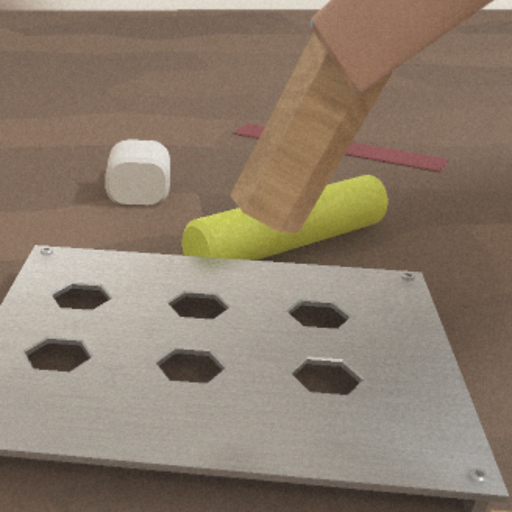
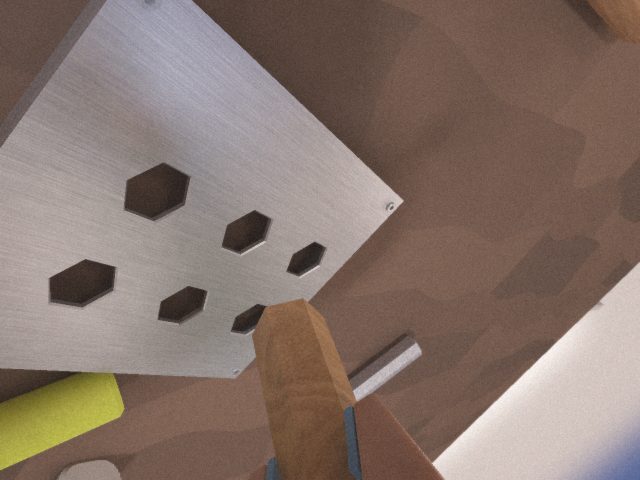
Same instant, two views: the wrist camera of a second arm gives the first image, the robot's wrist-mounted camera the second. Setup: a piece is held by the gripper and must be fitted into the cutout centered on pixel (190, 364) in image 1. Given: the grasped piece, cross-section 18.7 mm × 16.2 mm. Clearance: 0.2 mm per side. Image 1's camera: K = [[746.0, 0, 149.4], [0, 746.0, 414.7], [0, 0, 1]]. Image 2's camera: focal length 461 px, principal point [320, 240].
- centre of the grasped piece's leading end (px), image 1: [264, 213]
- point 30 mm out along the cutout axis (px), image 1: [197, 264]
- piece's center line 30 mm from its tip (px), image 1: [331, 91]
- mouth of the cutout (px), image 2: [247, 234]
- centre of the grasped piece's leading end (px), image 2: [288, 326]
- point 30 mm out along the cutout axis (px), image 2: [293, 297]
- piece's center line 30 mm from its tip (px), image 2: [318, 428]
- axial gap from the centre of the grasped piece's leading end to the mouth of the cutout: 44.1 mm
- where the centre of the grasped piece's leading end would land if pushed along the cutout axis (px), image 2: [215, 219]
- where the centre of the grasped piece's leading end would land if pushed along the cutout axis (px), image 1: [246, 368]

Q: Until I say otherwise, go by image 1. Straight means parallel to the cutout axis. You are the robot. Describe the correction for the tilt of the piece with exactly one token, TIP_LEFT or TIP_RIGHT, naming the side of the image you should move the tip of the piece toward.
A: TIP_RIGHT

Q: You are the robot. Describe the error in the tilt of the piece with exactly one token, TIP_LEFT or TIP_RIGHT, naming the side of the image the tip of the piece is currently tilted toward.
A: TIP_LEFT

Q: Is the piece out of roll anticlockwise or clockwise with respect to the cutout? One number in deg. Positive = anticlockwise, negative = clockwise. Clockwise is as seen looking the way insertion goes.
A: -9

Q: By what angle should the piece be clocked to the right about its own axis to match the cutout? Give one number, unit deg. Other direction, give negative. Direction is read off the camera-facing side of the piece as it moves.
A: 9

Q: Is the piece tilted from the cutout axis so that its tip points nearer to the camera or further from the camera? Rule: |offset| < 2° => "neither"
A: nearer

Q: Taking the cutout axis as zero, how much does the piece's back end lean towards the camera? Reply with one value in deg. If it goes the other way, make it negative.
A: -5

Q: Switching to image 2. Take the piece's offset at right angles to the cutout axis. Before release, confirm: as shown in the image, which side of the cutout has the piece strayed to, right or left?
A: Left
